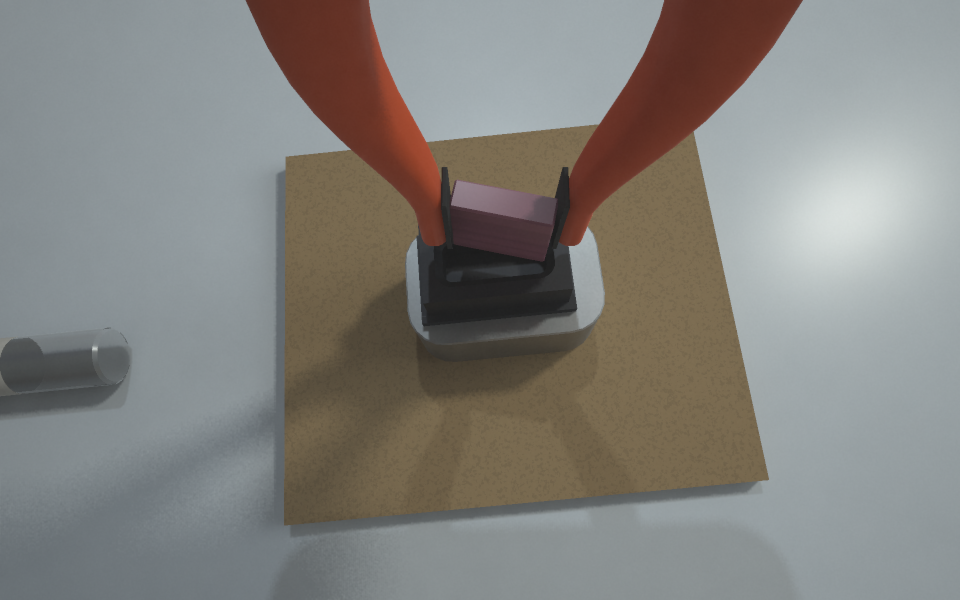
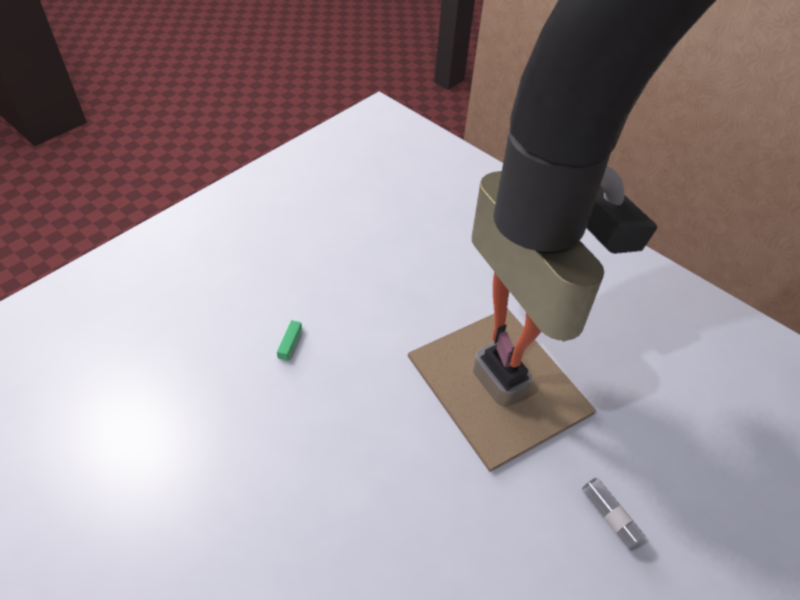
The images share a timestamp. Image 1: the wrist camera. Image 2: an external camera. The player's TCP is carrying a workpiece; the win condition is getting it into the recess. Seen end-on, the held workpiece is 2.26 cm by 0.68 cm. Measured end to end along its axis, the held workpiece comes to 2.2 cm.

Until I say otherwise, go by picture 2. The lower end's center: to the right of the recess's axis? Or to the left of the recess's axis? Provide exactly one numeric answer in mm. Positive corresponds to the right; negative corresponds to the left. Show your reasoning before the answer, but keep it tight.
Lower end at (503, 356), recess at (506, 359)
Gap along the axis ≈ 3.4 mm
Pushed straight in, it lands at (503, 359)
Its miss has a component of 3.6 px to the left
Scale that way ≈ 1.14 px/mm
Offset = 3.6 / 1.14 = 3.2 mm
So: -3.2
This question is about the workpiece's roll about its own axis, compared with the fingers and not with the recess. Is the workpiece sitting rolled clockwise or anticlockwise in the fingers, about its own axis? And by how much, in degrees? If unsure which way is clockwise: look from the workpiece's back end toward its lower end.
clockwise, 12 degrees
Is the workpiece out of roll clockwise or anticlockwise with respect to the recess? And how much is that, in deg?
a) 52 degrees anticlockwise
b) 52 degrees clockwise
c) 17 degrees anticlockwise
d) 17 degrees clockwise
d
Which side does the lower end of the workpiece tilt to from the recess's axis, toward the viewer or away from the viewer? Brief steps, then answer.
Lower end at (503, 356)
20 mm back along its center line: (507, 342)
If it were straight, that would be at (507, 343)
The difference has a component of 0.7 px away from the viewer
At about 0.91 px/mm, that's 0.7 / 0.91 = 0.8 mm
Its back end leans asin(0.8 / 20) = 2° that way, so its lower end points toward the viewer
So: toward
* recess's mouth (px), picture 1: (493, 256)
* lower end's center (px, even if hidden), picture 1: (501, 241)
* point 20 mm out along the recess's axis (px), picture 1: (491, 222)
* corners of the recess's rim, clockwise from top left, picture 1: (440, 242), (543, 231), (548, 270), (443, 280)
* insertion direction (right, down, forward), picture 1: [0.04, 0.28, 0.96]
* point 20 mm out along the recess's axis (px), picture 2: (510, 346)
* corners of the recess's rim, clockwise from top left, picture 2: (493, 351), (502, 347), (520, 368), (510, 372)
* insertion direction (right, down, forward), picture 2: [-0.03, 0.63, 0.77]
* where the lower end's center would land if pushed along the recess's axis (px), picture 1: (501, 246)
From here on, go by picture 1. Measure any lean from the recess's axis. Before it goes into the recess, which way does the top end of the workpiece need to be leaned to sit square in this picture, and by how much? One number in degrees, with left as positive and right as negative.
2°
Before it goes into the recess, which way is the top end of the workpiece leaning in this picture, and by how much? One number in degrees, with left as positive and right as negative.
-2°
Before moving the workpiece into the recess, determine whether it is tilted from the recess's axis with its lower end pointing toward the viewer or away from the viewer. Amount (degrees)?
away, 1 degree
